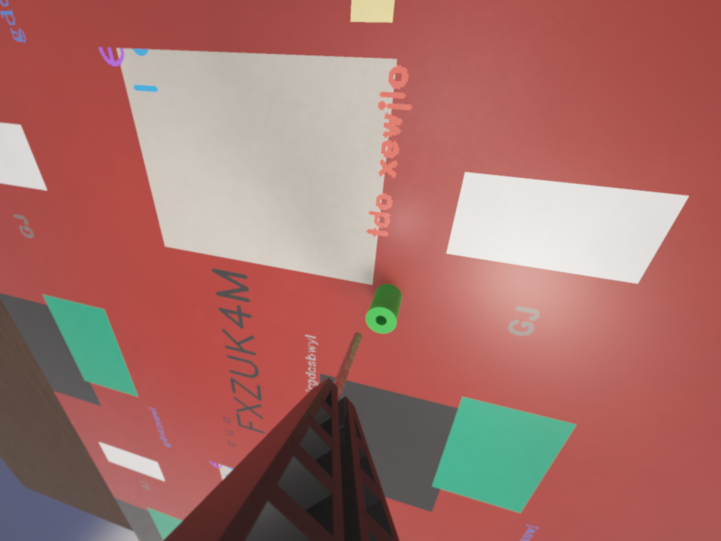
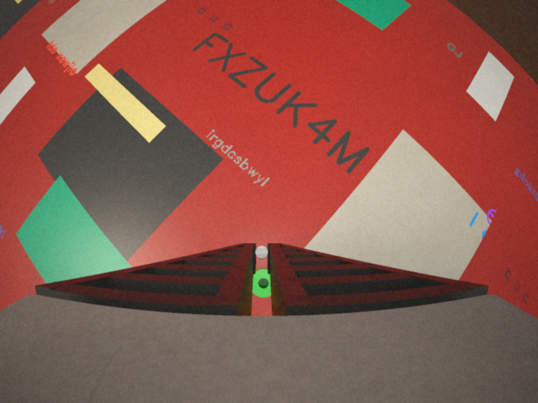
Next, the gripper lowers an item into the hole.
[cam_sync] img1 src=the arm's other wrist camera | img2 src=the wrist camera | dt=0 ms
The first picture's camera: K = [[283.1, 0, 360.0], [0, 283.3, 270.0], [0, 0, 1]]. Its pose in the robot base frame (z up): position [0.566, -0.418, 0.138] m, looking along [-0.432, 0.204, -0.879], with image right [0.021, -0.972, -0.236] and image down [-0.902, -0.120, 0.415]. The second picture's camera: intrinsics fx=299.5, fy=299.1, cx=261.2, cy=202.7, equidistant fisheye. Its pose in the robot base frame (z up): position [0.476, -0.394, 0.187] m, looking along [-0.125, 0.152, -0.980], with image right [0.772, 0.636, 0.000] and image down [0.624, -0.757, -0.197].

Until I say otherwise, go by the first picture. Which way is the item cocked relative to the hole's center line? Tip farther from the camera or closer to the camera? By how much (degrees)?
0 degrees
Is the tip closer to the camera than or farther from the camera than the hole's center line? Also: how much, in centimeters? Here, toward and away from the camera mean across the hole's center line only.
1.28 cm farther
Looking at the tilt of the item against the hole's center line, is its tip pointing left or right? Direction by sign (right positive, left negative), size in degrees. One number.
0
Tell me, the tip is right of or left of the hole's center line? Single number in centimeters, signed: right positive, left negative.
-0.83
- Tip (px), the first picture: (357, 335)
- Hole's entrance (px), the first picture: (380, 320)
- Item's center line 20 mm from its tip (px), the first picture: (347, 363)
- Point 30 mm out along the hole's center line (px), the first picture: (367, 363)
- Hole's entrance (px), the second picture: (263, 283)
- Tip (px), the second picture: (261, 255)
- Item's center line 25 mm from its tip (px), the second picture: (261, 254)
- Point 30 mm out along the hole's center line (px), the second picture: (264, 288)
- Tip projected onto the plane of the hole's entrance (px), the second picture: (261, 255)
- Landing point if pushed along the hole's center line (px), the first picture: (358, 334)
